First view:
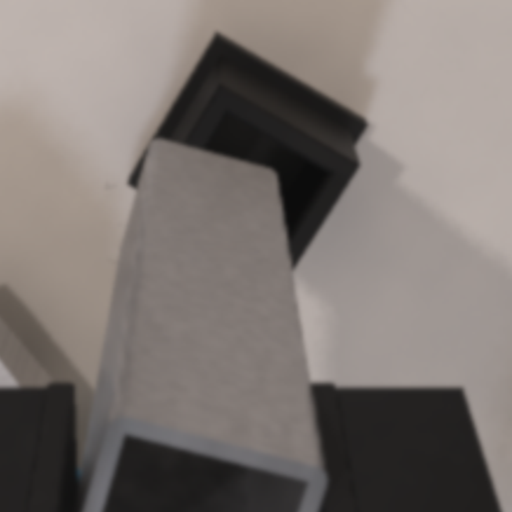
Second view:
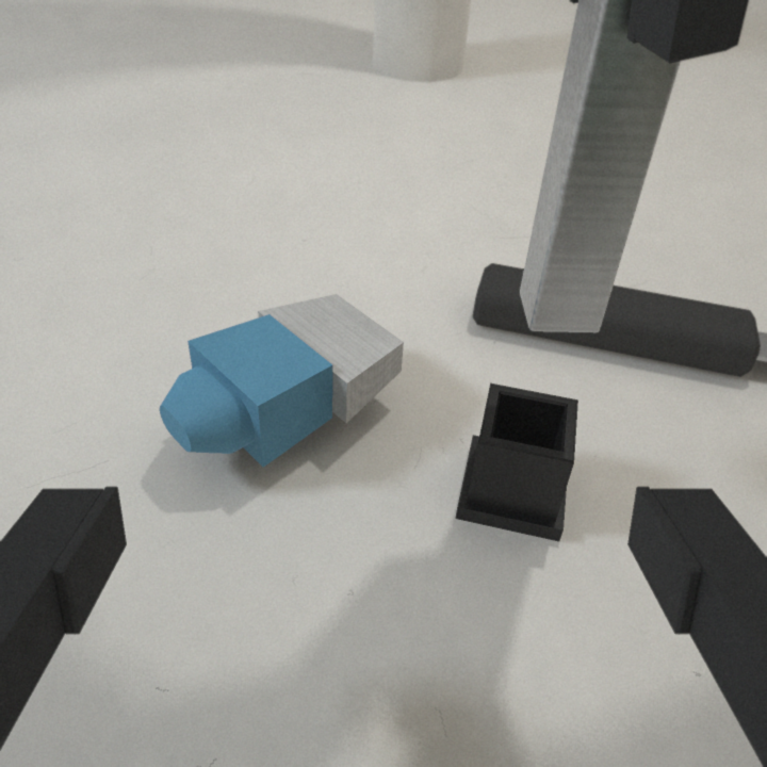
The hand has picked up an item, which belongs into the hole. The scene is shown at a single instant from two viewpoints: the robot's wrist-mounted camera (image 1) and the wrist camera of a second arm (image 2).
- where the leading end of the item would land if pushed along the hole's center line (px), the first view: (201, 159)

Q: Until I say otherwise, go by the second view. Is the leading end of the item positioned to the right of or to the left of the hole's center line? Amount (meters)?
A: 0.000 m
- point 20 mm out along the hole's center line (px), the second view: (546, 353)
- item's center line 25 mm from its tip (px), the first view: (196, 286)
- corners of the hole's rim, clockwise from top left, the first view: (228, 115), (329, 173), (268, 269), (168, 212)
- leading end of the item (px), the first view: (197, 214)
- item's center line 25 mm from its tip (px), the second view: (584, 207)
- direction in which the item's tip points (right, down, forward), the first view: [0.01, -0.25, 0.97]
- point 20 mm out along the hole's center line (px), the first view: (250, 237)
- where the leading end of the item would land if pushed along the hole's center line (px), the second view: (536, 399)
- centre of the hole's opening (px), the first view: (248, 193)

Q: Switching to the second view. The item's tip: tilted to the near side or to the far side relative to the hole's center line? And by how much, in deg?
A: 1 degree to the far side
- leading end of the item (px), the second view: (558, 310)

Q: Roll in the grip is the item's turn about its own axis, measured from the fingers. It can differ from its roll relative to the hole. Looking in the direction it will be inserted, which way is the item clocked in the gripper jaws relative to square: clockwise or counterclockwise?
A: Clockwise

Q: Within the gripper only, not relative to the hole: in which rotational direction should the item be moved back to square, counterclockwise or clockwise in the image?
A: Counterclockwise

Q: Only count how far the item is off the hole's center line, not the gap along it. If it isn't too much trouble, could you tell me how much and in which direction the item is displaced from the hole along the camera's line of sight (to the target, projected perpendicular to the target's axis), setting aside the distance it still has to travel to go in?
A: 8 mm away from the camera

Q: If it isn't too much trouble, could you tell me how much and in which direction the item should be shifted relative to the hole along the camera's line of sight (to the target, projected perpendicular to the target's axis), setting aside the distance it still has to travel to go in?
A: 8 mm toward the camera
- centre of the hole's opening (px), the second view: (530, 419)

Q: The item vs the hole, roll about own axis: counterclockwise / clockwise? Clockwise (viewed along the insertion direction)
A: counterclockwise

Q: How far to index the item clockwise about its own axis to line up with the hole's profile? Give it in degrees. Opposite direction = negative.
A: 15

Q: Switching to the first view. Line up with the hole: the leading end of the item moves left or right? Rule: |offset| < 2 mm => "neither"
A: right
